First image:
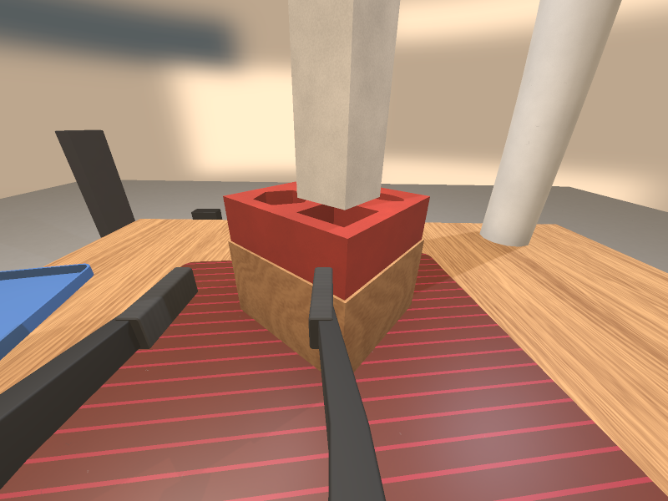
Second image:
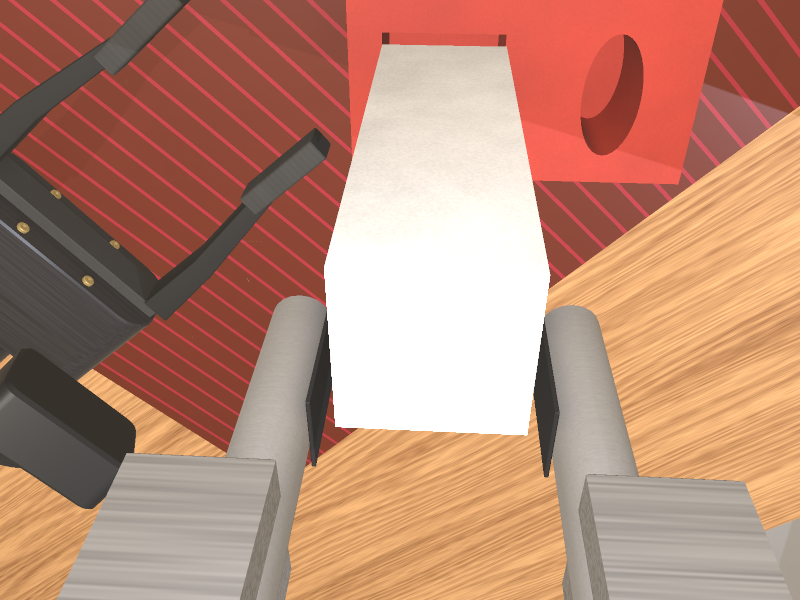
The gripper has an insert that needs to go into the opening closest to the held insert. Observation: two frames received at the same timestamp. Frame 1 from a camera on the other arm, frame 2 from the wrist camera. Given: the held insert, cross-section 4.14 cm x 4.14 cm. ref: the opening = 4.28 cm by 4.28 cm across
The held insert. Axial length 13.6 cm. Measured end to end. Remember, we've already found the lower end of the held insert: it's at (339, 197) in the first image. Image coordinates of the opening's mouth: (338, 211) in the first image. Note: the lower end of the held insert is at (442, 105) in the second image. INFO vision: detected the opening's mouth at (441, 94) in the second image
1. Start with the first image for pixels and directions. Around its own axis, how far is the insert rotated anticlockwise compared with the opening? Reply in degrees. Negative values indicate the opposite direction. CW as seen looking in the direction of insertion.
0.0

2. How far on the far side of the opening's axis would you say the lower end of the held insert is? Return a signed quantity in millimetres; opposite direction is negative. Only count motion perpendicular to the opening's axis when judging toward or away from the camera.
+0.1
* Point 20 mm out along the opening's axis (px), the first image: (339, 183)
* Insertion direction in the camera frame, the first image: [-0.02, 0.90, 0.44]
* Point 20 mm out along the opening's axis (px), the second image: (441, 115)
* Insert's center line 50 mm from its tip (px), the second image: (439, 168)
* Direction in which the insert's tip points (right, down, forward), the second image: [0.06, -0.58, 0.81]
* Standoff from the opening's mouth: 10.8 mm
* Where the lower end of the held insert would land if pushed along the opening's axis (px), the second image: (442, 94)
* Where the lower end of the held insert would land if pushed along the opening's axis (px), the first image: (338, 211)

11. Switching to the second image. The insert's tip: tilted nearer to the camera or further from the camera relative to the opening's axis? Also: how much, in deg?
0.0 deg
